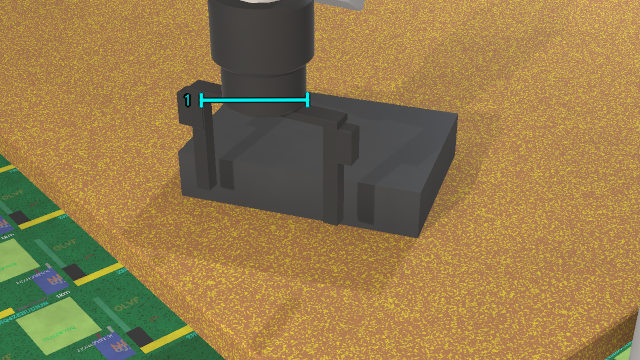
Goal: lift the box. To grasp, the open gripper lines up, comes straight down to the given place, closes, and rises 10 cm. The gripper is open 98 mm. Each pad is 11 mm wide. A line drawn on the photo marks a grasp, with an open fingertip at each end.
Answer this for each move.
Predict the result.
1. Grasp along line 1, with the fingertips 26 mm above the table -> A finger catches its edge, and pushes it aside.
